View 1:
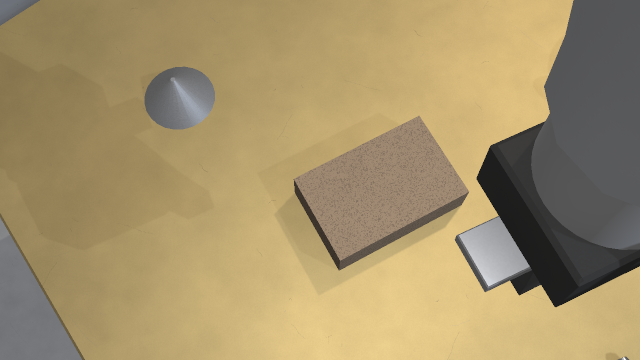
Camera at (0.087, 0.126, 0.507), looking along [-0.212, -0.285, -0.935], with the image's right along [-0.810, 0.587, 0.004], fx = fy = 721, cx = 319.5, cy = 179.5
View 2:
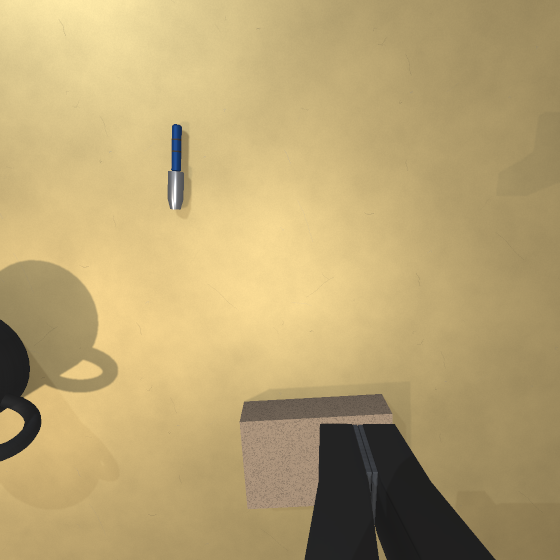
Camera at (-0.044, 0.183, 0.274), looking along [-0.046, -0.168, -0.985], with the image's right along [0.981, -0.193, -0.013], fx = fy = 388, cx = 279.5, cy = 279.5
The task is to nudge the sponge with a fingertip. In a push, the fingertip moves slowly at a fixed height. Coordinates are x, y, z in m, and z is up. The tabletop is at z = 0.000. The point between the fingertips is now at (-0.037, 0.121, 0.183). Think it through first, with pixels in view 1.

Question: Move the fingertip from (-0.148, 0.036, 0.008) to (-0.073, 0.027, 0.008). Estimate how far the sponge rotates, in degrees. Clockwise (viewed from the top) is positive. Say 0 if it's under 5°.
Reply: Center of mass: (379, 192)
Path: (500, 153) to (413, 199)
Looking along the push, its line passes 0.015 m left of the center of mass.
Pushing on the left turns it clockwise.
Answer: 9
